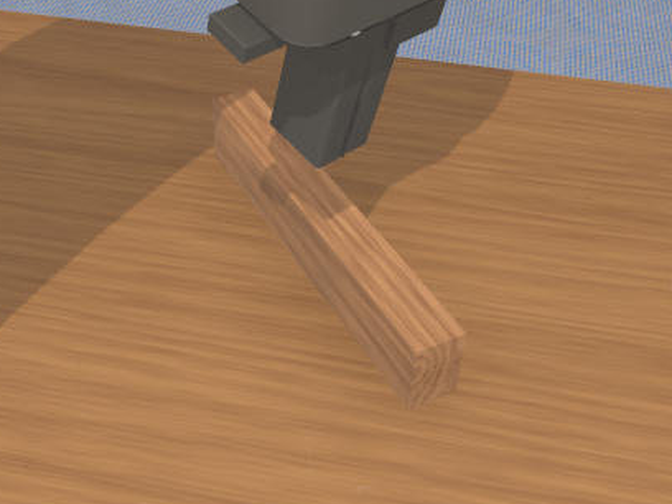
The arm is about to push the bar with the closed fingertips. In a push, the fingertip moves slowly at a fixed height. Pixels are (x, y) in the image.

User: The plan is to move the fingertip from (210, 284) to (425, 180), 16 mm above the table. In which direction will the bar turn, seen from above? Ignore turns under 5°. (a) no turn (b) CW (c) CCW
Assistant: c
